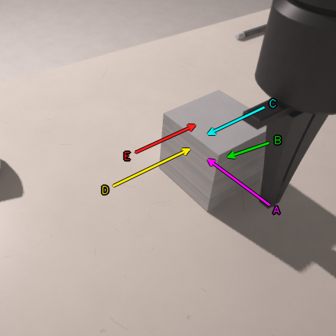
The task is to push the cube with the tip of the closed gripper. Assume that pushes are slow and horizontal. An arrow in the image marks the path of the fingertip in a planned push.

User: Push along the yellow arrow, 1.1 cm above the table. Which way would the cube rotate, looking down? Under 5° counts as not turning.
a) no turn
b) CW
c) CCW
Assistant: b
